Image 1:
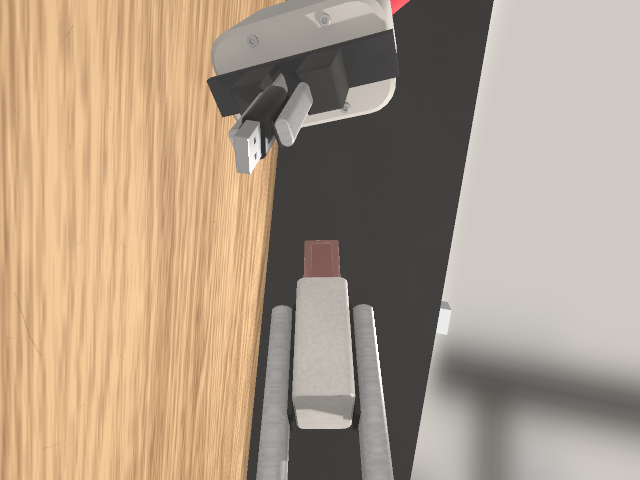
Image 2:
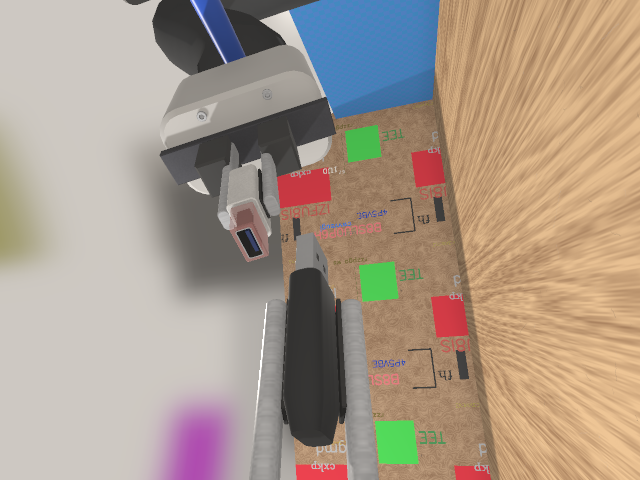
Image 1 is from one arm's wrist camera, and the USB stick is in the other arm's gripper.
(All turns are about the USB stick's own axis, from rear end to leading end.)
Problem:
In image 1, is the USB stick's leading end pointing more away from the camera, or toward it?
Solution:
toward

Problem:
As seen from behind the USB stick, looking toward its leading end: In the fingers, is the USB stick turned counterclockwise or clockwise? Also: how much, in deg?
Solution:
19° counterclockwise

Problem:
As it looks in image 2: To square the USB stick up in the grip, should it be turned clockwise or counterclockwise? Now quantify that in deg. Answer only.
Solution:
19° clockwise

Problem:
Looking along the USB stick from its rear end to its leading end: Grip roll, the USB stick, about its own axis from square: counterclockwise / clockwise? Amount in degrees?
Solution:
19° counterclockwise

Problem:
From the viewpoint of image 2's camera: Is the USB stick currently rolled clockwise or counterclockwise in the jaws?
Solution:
counterclockwise
